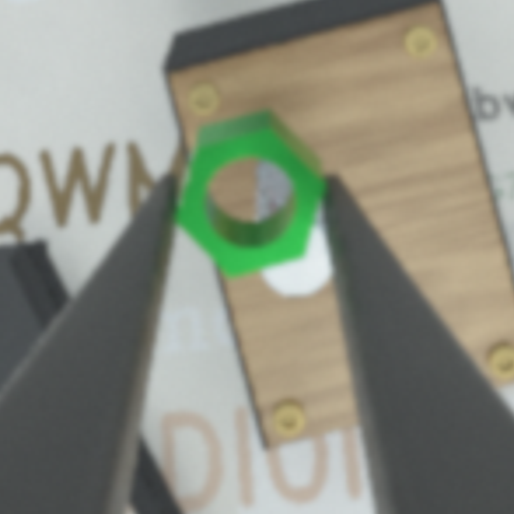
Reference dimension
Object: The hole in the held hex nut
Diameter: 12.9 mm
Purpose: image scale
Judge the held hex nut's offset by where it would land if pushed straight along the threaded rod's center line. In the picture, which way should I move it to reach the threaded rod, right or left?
right
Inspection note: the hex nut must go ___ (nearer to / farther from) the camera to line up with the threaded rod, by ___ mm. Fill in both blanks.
Farther from, 13 mm
